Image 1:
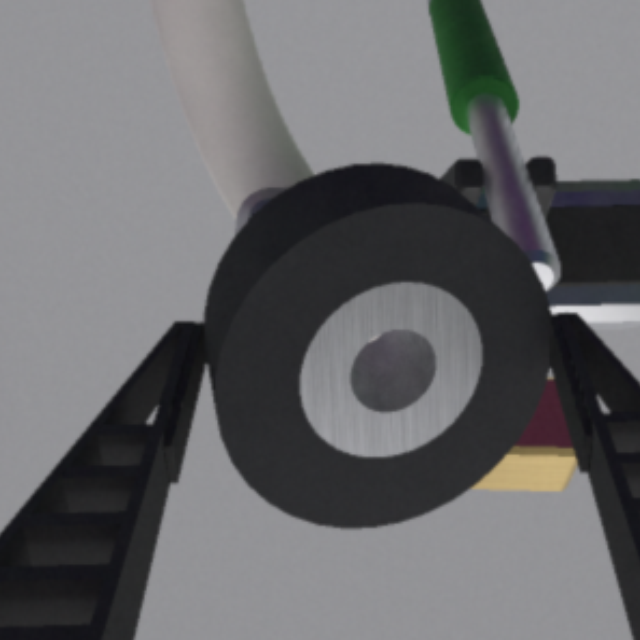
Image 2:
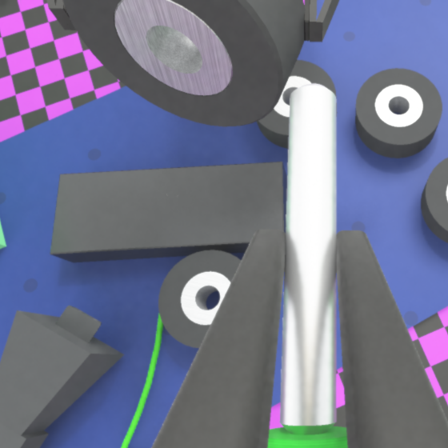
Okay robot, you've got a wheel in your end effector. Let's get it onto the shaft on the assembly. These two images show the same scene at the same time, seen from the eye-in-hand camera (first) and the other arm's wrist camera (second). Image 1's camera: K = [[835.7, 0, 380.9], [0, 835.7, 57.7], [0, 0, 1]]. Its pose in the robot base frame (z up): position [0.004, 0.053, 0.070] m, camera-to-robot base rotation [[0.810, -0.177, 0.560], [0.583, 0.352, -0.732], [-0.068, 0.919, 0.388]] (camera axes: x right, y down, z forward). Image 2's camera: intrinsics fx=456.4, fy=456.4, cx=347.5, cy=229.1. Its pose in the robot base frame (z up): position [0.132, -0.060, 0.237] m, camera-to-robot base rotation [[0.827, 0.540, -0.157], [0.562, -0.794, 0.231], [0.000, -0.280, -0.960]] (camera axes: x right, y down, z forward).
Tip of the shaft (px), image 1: (535, 278)
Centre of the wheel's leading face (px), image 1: (359, 308)
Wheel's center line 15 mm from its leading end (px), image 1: (388, 361)
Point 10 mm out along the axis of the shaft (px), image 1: (547, 319)
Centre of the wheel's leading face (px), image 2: (174, 50)
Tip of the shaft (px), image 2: (313, 92)
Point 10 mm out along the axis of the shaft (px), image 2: (313, 50)
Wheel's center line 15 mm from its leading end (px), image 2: (202, 6)
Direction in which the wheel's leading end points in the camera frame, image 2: [-0.25, 0.85, -0.46]
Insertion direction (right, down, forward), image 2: [0.01, 0.96, -0.27]
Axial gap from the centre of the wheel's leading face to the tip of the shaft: 1.10 cm
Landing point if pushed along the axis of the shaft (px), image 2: (169, 96)
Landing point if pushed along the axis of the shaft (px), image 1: (359, 264)
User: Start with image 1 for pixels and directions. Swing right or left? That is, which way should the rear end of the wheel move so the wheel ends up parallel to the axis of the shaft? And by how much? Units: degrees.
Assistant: Left, 17.2°
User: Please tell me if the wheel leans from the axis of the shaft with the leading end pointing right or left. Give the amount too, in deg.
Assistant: Left, 17.2°
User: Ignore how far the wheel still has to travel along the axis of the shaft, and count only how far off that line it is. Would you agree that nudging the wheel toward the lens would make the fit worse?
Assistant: Yes
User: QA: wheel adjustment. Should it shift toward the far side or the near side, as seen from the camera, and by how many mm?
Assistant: Far side, 7.6 mm
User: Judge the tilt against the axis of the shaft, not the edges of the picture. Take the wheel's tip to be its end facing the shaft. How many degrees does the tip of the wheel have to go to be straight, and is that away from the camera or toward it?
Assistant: 9.1°, toward the camera
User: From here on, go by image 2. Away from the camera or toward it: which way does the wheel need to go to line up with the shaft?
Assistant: toward
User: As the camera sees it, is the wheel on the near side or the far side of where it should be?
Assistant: the far side
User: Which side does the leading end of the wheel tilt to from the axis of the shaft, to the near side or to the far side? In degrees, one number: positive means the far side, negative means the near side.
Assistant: -8.4
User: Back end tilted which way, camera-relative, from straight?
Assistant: Away from the camera.
